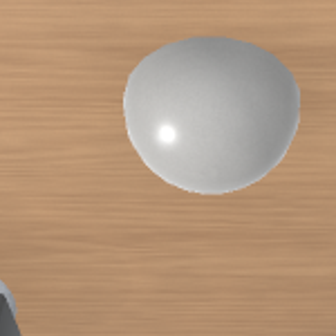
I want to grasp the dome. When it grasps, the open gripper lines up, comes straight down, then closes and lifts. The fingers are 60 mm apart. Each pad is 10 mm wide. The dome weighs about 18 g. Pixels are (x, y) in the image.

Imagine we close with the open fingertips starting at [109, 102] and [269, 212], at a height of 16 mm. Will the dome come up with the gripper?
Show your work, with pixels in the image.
Way in: clear.
The fingers overlap it by 8 mm from their tips.
They meet a corner or a slope.
That's too steep for friction to hold.
Answer: No.
